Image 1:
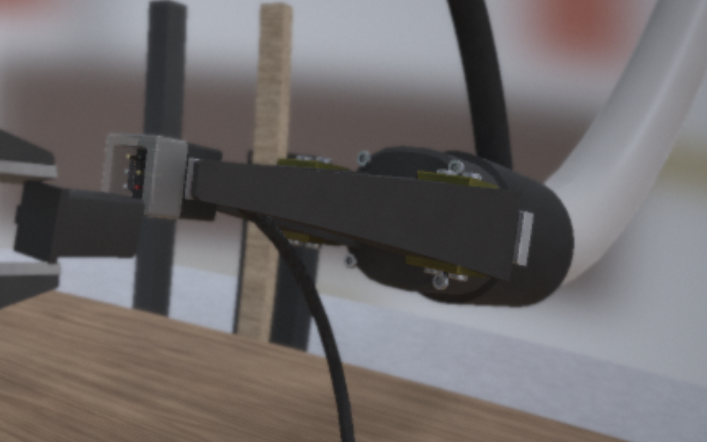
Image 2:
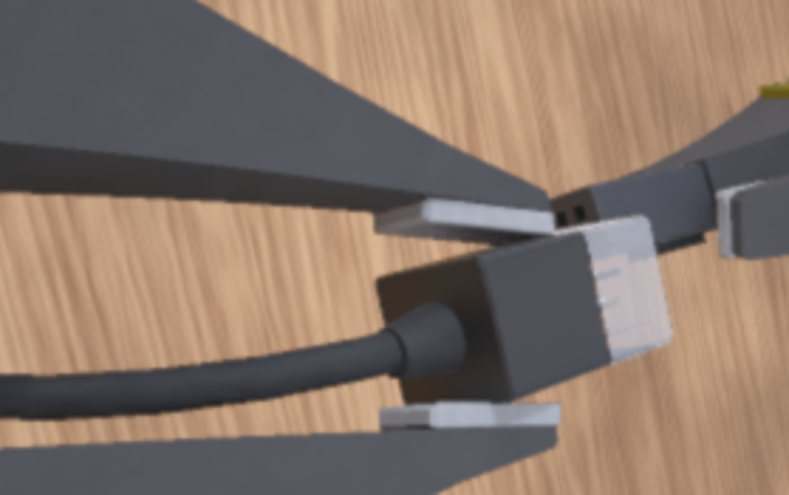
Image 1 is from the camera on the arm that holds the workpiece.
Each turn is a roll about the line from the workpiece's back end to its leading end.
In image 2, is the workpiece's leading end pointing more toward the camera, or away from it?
toward
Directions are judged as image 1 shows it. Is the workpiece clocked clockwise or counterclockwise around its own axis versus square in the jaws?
clockwise
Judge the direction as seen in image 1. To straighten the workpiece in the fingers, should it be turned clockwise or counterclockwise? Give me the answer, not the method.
counterclockwise
